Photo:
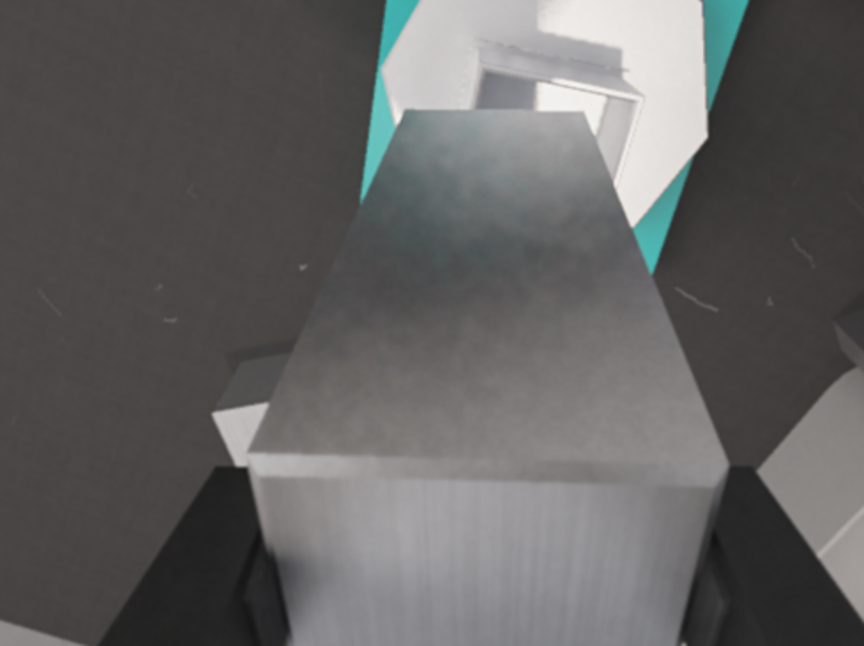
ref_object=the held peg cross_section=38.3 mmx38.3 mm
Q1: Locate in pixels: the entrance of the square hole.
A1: (542, 162)
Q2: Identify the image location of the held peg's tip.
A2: (492, 193)
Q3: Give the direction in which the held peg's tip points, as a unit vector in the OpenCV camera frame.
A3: [0.04, -0.52, 0.85]
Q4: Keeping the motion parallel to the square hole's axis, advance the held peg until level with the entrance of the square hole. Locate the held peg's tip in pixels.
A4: (488, 148)
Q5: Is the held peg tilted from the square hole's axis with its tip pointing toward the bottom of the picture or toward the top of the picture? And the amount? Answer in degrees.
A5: 3.4° up
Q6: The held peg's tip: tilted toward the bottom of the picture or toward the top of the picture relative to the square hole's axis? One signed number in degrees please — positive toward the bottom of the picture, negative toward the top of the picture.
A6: -3.4
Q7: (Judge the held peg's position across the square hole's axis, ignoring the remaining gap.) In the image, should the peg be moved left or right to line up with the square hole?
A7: Right
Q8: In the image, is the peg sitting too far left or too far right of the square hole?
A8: Left
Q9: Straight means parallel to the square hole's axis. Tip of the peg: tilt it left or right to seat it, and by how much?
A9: Left by 2.1°
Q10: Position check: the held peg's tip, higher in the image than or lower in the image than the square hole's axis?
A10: Higher
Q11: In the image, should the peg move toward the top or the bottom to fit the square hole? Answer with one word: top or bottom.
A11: bottom
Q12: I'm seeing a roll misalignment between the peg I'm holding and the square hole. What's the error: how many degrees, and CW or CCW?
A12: 11.3° CCW
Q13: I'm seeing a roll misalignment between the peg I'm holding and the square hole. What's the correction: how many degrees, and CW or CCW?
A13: 11.3° CW
